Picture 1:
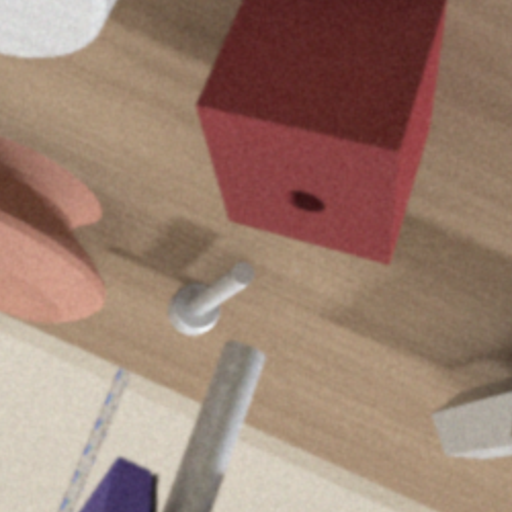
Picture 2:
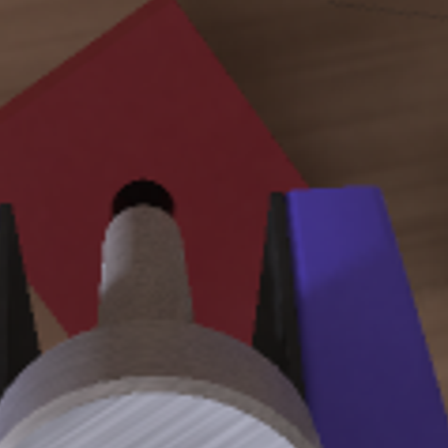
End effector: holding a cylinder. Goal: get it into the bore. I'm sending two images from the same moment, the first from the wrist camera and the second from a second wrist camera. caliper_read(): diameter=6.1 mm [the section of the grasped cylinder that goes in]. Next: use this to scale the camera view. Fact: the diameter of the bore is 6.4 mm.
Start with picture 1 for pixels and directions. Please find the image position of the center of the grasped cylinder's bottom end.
(245, 349)

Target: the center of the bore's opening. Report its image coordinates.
(304, 201)

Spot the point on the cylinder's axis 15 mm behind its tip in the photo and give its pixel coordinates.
(207, 453)

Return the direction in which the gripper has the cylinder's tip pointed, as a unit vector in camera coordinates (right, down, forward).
[0.36, -0.83, 0.42]

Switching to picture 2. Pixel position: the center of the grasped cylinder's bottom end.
(143, 243)

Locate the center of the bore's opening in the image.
(142, 211)

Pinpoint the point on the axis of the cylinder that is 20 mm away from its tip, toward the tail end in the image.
(145, 316)

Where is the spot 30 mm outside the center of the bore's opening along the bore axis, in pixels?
(146, 296)

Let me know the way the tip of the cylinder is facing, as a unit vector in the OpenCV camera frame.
[0.05, -0.02, 1.00]

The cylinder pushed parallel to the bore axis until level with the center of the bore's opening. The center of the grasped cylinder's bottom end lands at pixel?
(141, 184)

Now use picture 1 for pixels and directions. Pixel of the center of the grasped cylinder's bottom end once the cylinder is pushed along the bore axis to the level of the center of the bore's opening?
(297, 206)

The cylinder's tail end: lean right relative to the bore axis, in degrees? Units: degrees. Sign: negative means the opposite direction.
0

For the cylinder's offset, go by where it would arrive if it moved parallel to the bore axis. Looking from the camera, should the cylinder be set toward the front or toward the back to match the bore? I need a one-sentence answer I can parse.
It should be set toward the front.

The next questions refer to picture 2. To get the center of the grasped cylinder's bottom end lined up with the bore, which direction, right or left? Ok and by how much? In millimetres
0.2 mm right
